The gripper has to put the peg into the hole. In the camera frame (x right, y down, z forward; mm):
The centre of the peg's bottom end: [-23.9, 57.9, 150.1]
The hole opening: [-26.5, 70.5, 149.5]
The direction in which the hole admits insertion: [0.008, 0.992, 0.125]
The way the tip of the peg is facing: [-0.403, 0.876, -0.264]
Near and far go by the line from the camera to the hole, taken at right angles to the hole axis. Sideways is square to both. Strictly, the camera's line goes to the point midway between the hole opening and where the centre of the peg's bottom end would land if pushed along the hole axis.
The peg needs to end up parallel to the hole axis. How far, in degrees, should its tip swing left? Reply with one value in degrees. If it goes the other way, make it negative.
-28

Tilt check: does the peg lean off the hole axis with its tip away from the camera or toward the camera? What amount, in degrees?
toward, 19°

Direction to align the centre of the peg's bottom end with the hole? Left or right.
left

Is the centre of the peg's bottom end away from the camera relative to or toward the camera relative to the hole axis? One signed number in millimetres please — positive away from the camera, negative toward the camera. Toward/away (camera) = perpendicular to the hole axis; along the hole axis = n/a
+1.7
